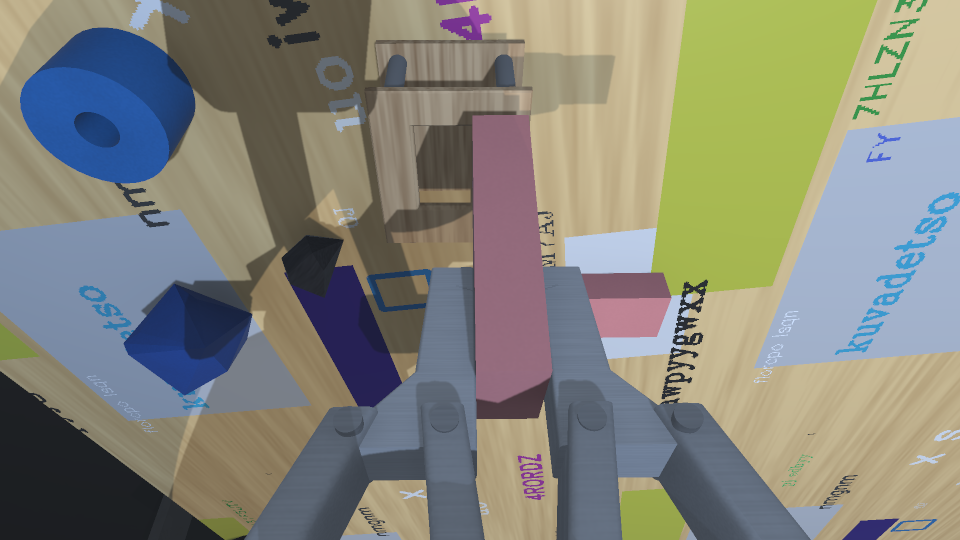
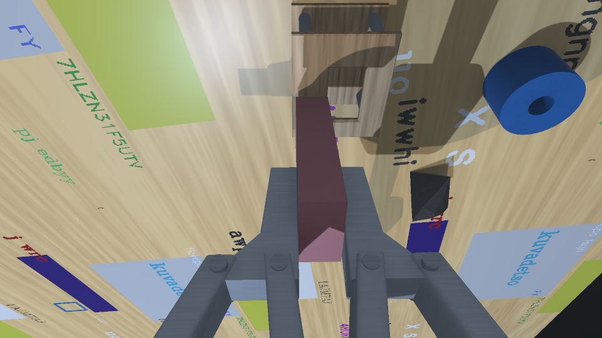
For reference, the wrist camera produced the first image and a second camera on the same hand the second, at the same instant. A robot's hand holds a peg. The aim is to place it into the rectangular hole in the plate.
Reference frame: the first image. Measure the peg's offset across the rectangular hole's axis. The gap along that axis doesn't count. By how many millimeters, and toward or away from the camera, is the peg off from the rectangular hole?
9.2 mm toward the camera.

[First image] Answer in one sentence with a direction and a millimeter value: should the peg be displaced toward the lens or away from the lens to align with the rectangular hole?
It should be displaced 9.2 mm away from the lens.

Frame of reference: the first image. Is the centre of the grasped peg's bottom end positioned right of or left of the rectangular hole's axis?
right

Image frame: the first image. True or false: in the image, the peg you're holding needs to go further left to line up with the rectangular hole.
True

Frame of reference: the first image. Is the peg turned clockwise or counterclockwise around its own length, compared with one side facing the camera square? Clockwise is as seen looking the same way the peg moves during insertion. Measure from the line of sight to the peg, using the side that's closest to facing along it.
clockwise

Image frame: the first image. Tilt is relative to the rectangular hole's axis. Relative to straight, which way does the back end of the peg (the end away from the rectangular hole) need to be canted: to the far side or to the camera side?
Camera side

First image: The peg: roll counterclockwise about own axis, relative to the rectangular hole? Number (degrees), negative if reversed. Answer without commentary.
0
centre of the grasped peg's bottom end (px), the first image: (498,153)
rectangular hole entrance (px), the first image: (443,170)
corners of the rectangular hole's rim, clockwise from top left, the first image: (412,128), (470,128), (470,207), (419,207)
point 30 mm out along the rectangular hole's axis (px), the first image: (440,249)
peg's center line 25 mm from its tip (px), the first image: (502,234)
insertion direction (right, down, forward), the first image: [-0.01, -0.73, 0.69]
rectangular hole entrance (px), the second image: (344,96)
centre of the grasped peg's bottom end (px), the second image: (311,123)
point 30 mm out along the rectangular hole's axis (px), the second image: (353,146)
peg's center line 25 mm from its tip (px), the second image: (314,157)
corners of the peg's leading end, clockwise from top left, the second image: (295,96), (327,96), (324,147), (295,147)
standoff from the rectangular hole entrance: 5.8 mm
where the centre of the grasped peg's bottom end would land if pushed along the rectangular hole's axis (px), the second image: (310,114)
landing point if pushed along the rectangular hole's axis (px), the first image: (497,140)

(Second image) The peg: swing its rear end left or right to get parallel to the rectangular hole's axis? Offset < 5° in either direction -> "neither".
neither

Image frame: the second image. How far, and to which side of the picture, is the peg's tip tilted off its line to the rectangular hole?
2° to the left
